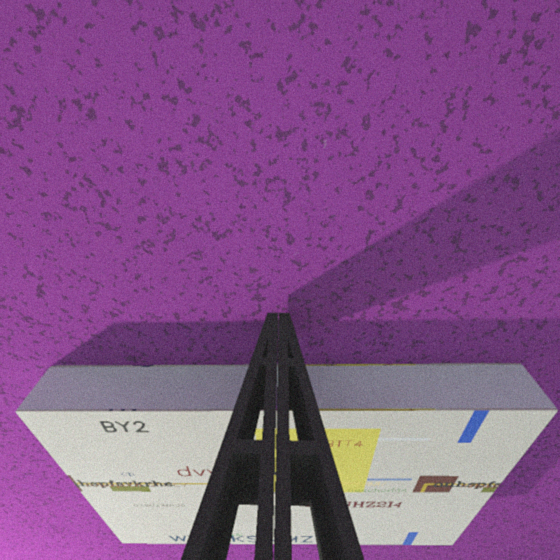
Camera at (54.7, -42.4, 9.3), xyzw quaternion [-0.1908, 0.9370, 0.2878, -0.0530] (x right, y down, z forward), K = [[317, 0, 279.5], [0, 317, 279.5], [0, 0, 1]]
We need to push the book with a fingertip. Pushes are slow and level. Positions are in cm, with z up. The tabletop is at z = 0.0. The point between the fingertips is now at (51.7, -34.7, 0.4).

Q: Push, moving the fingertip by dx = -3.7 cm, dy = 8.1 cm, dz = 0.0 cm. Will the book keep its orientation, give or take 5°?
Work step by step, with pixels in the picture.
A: The push goes from (278, 330) to (283, 453).
In the picture, it goes mostly down.
The center of mass is at (284, 469). Projected to the push's height, it's at (284, 456).
The push's line passes through the center of mass.
Pushing down, through the center of mass, slides it with almost no turn.
Answer: Yes.
